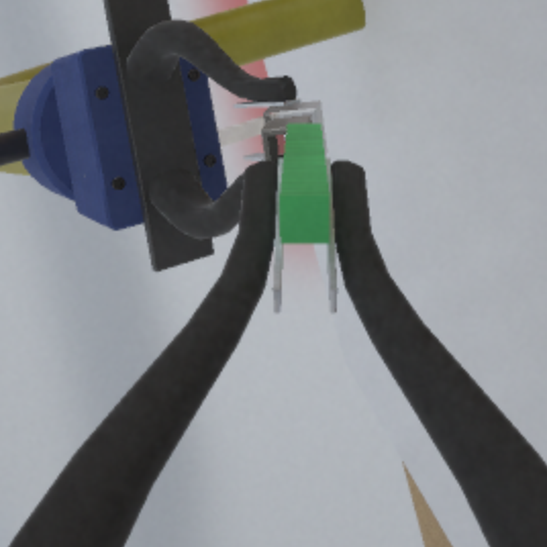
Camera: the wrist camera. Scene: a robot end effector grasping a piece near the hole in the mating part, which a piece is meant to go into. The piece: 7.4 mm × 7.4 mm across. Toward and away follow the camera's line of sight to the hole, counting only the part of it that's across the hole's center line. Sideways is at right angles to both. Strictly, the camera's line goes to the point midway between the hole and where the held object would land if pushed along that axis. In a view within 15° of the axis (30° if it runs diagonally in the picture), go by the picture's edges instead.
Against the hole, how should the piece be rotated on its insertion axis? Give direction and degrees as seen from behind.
Anticlockwise 7°

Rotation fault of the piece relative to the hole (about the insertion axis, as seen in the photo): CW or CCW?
CW

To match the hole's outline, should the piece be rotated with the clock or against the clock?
against

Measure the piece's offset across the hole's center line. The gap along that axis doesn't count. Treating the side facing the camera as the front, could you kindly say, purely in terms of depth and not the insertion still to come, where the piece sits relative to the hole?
In front of it

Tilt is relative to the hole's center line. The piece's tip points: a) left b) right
a

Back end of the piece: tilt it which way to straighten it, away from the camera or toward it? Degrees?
Away from the camera, 4°

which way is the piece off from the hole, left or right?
right

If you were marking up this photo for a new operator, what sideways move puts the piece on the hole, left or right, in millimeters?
Left, 3 mm
